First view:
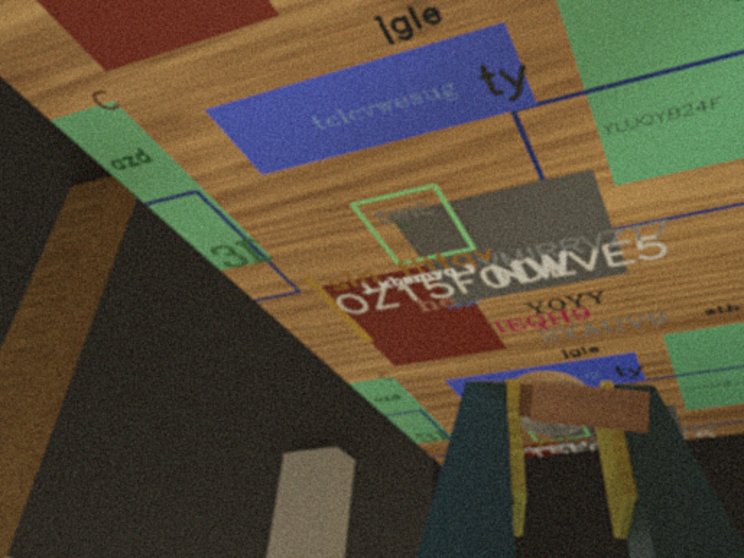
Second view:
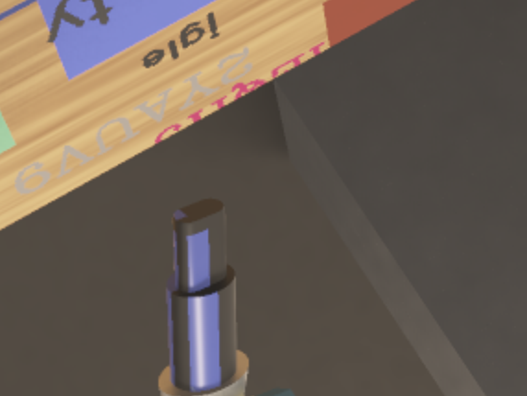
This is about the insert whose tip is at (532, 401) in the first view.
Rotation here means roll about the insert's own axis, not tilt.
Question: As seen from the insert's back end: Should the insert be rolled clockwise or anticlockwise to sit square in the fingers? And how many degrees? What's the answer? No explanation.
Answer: 4° anticlockwise

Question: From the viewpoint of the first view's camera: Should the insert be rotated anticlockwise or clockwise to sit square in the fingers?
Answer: anticlockwise
